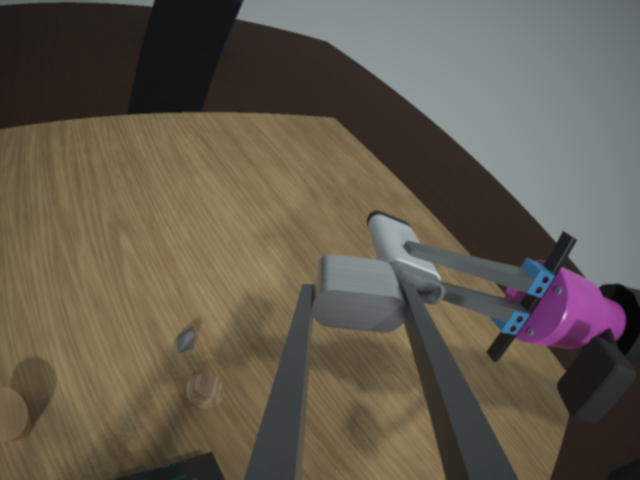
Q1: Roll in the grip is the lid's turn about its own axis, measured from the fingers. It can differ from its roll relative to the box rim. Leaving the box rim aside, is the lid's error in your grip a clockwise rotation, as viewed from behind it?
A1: Yes
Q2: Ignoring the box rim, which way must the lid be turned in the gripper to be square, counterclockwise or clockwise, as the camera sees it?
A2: It must be turned counterclockwise in the gripper.
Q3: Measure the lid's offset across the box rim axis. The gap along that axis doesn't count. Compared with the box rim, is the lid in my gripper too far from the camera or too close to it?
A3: It's too close to the camera.
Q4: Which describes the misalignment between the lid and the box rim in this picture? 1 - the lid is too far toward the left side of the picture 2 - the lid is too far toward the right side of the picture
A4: 1
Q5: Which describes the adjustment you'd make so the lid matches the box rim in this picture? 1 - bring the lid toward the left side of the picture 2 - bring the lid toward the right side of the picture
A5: 2
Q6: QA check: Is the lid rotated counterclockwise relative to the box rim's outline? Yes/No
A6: Yes
